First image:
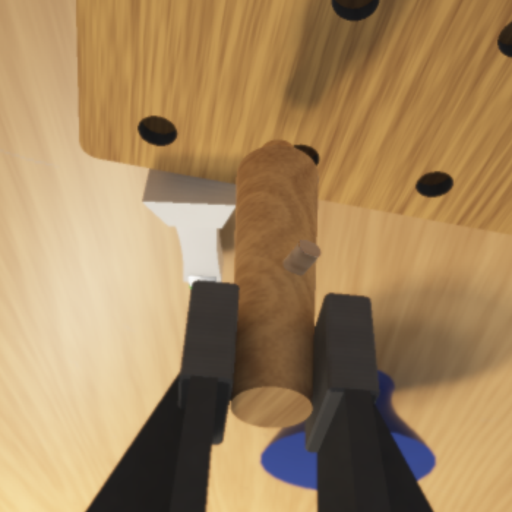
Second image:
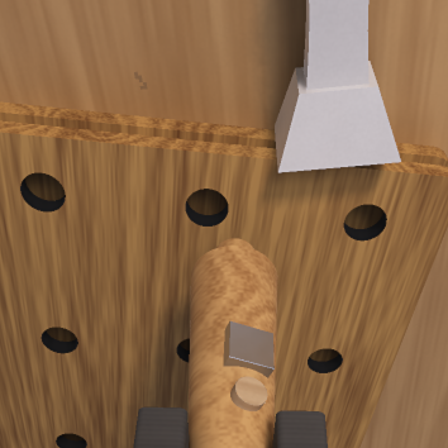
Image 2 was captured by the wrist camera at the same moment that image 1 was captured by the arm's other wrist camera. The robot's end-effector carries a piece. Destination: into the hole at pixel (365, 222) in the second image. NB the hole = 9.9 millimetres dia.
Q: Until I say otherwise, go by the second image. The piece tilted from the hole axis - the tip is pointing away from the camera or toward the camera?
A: toward
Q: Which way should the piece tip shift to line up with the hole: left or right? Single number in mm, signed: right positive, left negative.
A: 30.3
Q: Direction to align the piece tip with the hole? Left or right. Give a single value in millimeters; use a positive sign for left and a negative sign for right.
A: -30.3
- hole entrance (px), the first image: (157, 131)
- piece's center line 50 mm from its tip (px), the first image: (273, 321)
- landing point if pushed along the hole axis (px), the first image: (279, 134)
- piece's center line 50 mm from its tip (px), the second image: (231, 435)
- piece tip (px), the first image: (278, 154)
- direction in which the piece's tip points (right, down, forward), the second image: [0.02, -0.78, 0.62]
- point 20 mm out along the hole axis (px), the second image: (377, 277)
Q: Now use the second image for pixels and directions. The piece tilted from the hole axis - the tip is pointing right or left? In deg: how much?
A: right, 1°
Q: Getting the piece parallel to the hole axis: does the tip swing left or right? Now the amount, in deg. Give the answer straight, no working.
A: left, 1°
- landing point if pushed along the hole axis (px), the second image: (234, 235)
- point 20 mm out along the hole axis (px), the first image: (144, 189)
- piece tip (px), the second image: (234, 253)
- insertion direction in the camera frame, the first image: [0.04, -0.79, 0.61]
